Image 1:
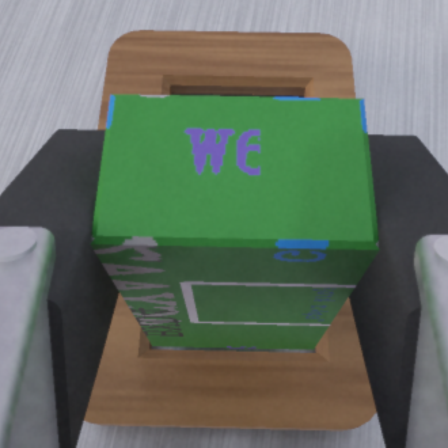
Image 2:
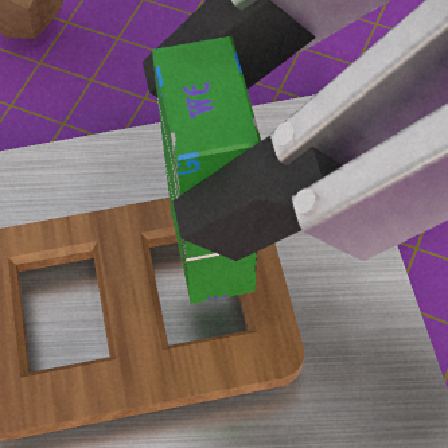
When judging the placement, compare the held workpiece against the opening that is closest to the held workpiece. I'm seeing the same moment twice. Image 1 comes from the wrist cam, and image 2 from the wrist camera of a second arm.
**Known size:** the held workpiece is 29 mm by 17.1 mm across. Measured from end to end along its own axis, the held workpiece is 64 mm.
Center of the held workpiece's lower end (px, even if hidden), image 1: (233, 298)
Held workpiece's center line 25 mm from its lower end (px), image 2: (209, 200)
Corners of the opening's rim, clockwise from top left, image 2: (147, 236), (223, 222), (248, 327), (168, 342)
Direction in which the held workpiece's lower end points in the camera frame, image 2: [0.04, 0.45, 0.89]
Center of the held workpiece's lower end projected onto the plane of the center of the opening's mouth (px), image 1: (233, 315)
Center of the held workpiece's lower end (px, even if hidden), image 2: (211, 251)
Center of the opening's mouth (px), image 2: (196, 280)
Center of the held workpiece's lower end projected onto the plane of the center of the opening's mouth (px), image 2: (212, 278)
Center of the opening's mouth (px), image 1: (234, 291)
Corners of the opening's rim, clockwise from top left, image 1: (157, 235), (313, 238), (319, 351), (148, 347)
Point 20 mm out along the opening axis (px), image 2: (193, 245)
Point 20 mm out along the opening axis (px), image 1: (235, 266)
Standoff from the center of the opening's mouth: 15.0 mm
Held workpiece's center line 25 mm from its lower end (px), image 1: (234, 263)
